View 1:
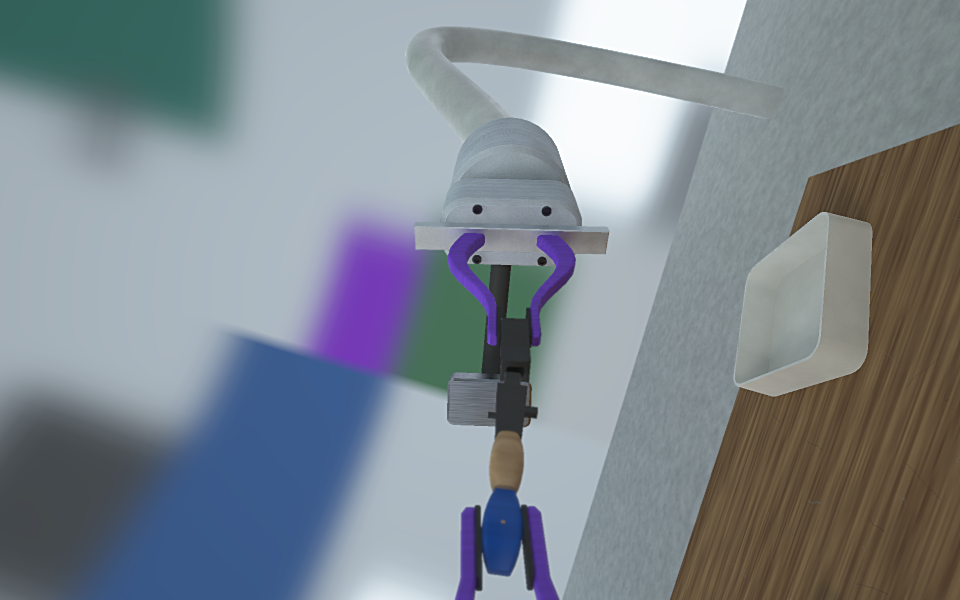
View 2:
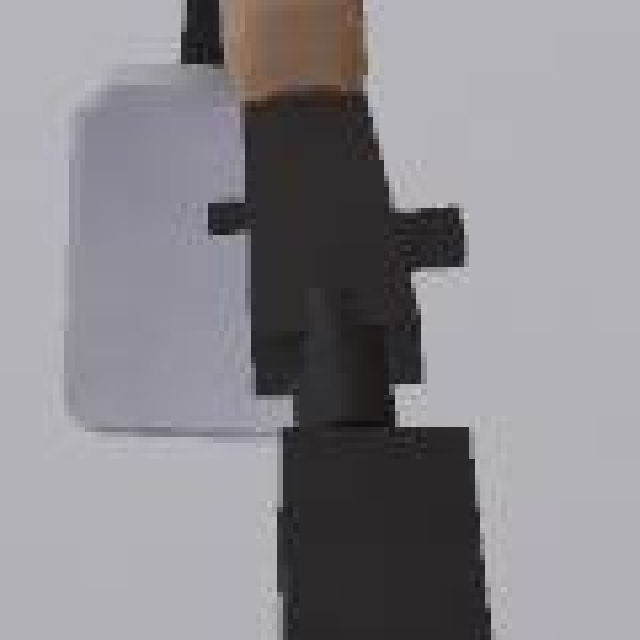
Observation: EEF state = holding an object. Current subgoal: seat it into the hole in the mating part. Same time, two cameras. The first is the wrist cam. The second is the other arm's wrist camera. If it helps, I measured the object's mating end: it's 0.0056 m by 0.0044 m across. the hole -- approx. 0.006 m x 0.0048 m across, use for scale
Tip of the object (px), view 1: (512, 375)
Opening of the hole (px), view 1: (515, 371)
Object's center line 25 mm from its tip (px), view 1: (508, 436)
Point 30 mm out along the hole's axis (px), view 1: (517, 442)
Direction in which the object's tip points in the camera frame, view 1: [0.10, -0.57, 0.82]
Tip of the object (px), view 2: (350, 453)
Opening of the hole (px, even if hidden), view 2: (371, 486)
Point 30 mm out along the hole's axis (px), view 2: (347, 102)
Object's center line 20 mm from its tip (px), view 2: (314, 184)
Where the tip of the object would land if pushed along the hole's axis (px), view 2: (352, 497)
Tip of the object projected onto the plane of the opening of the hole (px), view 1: (512, 369)
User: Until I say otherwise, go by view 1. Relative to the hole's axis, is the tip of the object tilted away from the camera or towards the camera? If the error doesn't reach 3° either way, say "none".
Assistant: none
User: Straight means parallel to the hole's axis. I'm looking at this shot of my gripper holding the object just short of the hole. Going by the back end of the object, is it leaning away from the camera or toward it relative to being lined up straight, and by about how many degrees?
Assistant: Away from the camera, 2°
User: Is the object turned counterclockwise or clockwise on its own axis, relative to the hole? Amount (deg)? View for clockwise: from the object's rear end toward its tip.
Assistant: Clockwise, 3°
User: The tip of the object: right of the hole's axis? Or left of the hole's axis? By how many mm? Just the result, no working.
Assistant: Left, 1 mm
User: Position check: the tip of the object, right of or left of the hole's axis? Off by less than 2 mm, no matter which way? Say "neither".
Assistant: neither
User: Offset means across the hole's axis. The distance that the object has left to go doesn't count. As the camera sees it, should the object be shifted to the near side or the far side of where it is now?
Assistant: the far side
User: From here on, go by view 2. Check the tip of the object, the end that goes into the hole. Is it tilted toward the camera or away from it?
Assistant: Away from it
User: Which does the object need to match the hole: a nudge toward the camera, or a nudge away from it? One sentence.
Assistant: It needs a nudge toward the camera.
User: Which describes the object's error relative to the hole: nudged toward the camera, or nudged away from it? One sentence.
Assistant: It's nudged away from the camera.
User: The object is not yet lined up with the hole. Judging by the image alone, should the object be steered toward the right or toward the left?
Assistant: Toward the right
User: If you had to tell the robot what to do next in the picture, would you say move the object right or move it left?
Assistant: I'd say move it right.
